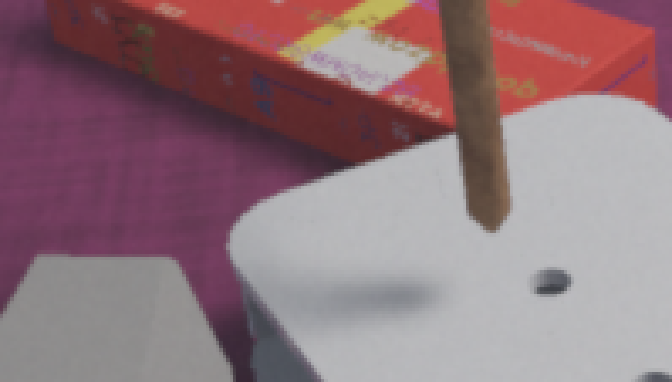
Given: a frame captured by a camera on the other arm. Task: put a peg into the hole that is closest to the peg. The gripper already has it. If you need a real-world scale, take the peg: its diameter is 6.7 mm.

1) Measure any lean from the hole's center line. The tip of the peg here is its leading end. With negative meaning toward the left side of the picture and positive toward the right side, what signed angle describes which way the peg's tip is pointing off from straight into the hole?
+2°
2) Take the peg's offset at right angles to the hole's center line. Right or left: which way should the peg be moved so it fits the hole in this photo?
right
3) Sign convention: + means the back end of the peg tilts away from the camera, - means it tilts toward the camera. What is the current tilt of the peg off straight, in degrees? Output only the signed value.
-3
